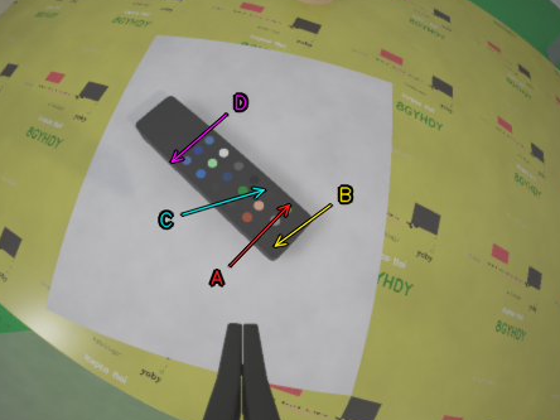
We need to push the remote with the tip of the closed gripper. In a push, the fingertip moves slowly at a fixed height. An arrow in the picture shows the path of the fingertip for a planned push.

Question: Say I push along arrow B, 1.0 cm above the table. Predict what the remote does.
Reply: It slides, and turns clockwise by about 20° (seen from above).
